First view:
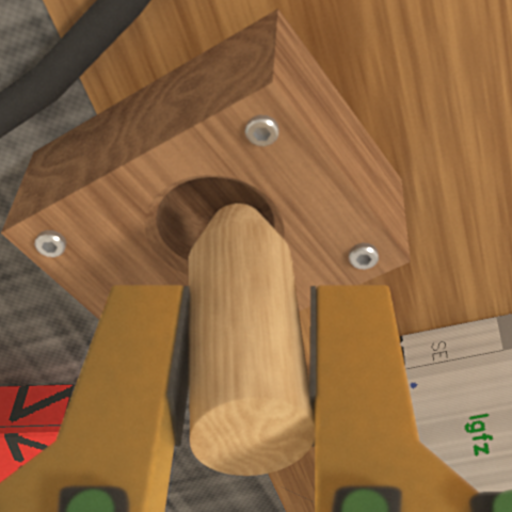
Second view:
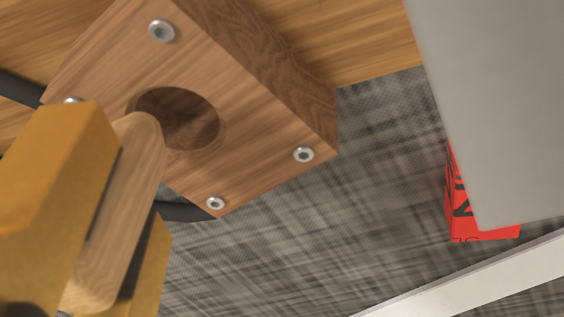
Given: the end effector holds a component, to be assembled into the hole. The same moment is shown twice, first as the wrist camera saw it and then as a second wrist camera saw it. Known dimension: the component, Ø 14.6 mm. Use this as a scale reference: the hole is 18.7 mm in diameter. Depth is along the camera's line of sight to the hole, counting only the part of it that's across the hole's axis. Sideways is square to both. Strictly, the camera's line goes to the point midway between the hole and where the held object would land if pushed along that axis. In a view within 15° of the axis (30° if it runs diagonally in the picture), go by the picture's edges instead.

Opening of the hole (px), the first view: (214, 230)
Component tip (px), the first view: (237, 223)
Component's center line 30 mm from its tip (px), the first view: (248, 377)
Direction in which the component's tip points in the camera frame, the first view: [-0.12, -0.64, 0.76]
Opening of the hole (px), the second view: (176, 125)
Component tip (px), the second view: (143, 126)
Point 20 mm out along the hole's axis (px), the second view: (155, 197)
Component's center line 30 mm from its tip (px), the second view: (89, 237)
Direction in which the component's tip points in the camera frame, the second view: [0.08, -0.64, 0.76]
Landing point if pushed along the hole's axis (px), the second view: (147, 113)
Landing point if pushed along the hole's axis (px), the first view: (239, 205)
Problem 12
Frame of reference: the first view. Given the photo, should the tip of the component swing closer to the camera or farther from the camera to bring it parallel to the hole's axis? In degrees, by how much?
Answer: Closer, 1°
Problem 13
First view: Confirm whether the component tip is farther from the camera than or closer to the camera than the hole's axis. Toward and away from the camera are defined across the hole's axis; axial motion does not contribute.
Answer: Closer
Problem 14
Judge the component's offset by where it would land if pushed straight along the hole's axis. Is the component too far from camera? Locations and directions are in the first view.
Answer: No
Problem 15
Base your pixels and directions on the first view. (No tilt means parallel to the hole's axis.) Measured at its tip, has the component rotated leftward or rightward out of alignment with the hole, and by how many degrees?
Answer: Leftward, 7°
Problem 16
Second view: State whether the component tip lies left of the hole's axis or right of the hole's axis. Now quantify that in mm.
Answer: Left, 6.3 mm
